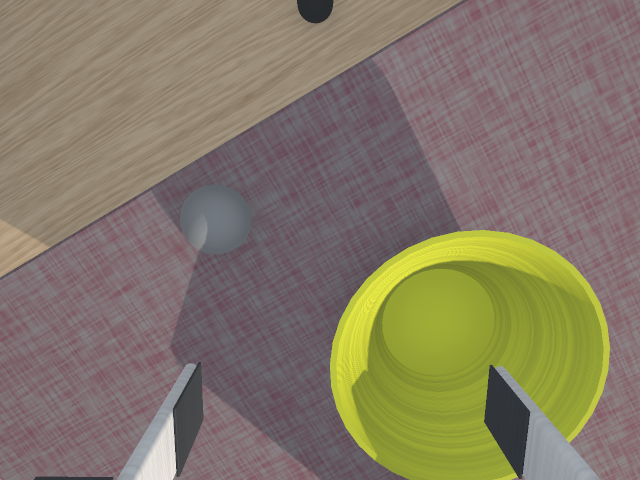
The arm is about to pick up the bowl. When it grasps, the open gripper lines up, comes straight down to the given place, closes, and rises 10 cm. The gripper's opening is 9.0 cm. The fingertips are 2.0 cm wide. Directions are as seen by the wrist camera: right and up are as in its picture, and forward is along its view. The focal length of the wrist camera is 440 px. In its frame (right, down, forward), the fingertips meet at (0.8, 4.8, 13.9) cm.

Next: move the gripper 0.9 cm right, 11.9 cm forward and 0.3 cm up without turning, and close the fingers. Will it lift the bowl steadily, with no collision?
No

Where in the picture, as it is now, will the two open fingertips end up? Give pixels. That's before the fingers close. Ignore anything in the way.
(272, 316) and (426, 318)

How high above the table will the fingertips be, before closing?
4.9 cm

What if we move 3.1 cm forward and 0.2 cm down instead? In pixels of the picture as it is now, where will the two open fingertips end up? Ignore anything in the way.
(223, 369) and (455, 371)

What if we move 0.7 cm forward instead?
(208, 383) and (478, 385)

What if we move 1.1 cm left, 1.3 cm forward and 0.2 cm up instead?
(180, 371) and (439, 373)

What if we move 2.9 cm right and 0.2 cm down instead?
(295, 397) and (579, 399)
